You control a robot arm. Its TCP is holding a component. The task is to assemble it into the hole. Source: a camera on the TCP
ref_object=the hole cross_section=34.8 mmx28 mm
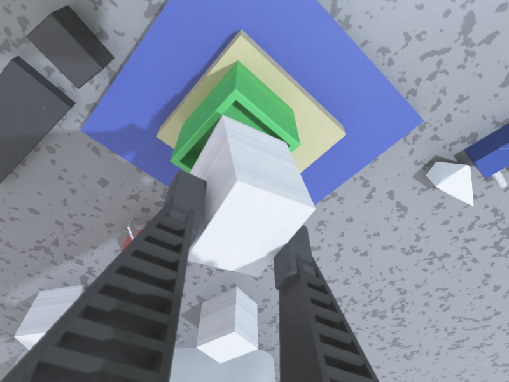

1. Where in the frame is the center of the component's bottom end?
[233, 164]
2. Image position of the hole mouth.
[234, 153]
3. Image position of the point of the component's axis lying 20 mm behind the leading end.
[240, 198]
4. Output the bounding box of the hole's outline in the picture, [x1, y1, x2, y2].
[179, 99, 291, 198]
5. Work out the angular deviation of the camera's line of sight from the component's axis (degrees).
36.1
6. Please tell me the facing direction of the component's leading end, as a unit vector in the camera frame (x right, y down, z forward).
[-0.17, -0.63, 0.75]
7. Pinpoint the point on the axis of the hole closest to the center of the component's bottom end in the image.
[233, 161]
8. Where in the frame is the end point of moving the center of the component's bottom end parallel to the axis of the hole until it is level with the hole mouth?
[234, 156]
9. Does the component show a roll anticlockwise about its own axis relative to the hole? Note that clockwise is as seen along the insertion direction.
Yes
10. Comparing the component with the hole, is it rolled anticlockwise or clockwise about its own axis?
Anticlockwise
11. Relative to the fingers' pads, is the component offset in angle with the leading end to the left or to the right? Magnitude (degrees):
9.8 degrees left
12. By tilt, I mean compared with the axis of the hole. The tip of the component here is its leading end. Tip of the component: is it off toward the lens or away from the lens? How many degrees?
Toward the lens, 1.9°
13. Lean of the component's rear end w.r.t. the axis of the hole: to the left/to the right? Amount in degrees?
9.9 degrees right
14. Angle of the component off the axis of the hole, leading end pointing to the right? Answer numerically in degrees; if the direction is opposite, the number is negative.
-9.9
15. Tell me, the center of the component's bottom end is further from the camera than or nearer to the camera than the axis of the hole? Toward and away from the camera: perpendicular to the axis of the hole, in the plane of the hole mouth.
Further
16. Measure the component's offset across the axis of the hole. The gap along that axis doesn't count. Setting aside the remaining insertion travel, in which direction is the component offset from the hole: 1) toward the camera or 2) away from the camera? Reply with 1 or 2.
2
